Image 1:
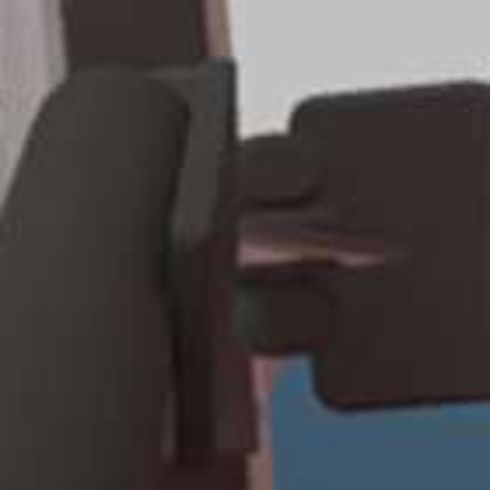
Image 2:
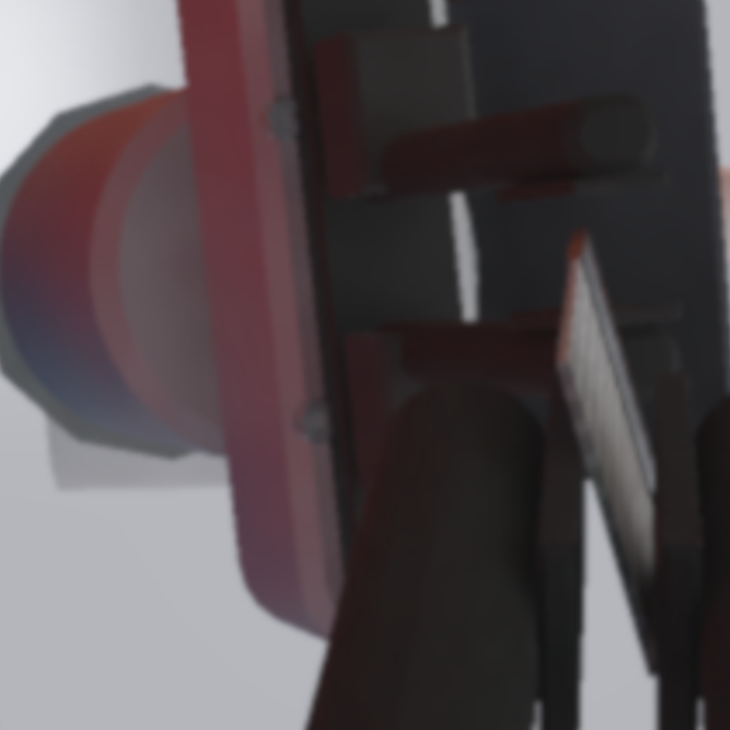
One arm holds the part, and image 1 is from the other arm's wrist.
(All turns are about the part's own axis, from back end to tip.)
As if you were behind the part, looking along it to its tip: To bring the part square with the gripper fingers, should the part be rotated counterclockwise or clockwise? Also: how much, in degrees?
Clockwise, 16 degrees
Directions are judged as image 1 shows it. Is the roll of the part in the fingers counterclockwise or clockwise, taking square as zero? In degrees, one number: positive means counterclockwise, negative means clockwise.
-16
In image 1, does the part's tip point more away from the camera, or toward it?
Toward
